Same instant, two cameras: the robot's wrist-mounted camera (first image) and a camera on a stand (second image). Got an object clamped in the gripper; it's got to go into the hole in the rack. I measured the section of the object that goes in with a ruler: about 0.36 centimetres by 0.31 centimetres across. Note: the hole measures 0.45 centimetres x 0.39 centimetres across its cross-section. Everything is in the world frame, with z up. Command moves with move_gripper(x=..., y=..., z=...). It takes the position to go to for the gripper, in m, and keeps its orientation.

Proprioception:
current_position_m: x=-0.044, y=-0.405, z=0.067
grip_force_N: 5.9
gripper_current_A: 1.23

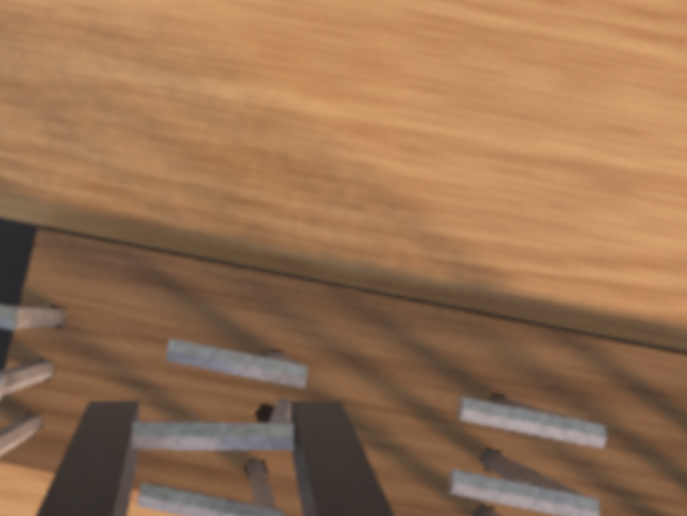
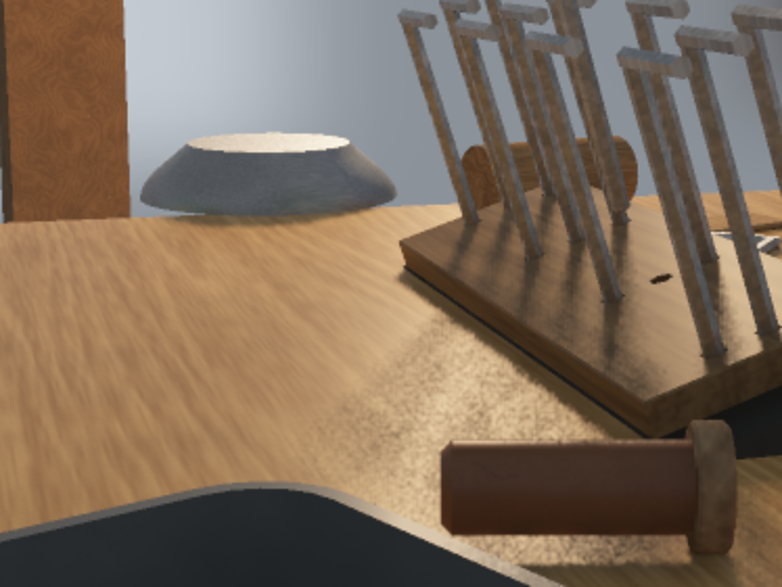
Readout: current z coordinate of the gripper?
0.067 m
